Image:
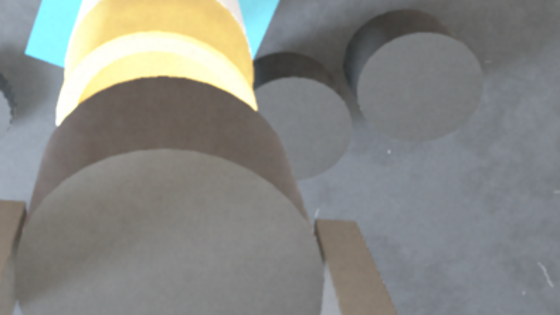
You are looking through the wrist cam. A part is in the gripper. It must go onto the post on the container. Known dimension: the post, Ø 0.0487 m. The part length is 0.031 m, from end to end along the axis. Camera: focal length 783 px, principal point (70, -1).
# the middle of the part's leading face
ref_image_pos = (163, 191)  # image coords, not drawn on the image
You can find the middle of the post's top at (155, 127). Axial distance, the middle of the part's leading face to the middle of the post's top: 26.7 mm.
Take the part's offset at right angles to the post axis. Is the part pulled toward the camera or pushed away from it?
pushed
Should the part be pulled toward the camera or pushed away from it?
pulled
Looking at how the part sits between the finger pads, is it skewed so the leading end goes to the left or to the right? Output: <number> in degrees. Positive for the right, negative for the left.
-2
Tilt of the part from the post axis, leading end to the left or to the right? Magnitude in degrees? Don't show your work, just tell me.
1° left
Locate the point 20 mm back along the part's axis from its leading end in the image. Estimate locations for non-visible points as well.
(165, 249)
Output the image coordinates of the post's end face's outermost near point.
(158, 37)
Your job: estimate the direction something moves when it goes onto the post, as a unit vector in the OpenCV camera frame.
[0.12, -0.32, 0.94]
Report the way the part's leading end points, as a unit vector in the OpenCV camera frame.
[0.10, -0.30, 0.95]
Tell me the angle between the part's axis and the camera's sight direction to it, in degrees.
31
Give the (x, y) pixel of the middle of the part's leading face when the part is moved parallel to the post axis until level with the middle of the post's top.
(164, 130)
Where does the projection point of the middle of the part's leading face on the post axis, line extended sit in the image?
(153, 187)
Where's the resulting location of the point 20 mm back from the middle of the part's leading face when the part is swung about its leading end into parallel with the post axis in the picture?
(162, 250)
